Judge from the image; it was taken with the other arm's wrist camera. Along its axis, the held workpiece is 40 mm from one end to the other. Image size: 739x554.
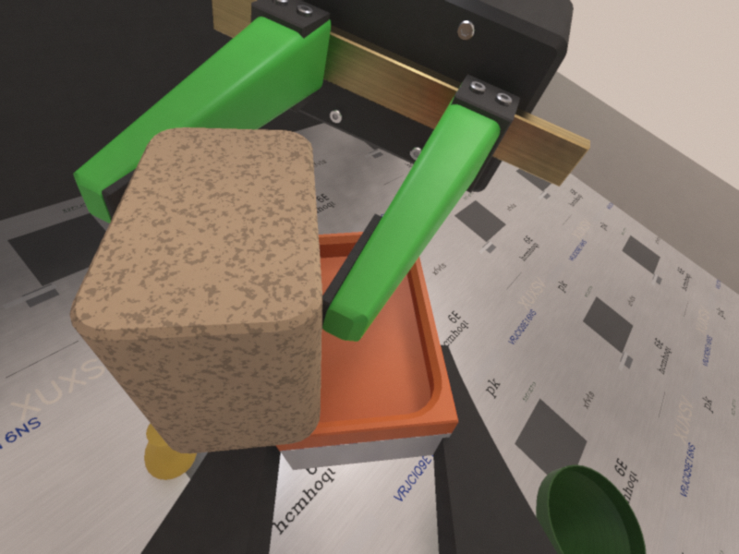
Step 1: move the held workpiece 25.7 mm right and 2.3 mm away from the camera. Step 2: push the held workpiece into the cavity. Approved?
Not yet. Swing the held workpiece's tail end 6 degrees left and 3 degrees toward the camera, pivoting on its leading end. Then make that move, and slide it straight in.
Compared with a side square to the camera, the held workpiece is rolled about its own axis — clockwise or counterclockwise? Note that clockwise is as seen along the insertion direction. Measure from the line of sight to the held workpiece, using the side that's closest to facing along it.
clockwise
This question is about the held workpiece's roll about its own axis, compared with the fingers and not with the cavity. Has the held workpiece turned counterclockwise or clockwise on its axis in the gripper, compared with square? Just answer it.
counterclockwise
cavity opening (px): (356, 313)
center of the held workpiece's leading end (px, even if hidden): (251, 341)
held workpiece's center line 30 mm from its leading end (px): (230, 247)
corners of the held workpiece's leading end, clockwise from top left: (202, 269), (309, 266), (317, 438), (164, 453)
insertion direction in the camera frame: [-0.01, 0.61, 0.79]
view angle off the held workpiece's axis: 34 degrees
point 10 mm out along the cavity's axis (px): (355, 290)
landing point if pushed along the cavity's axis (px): (254, 347)
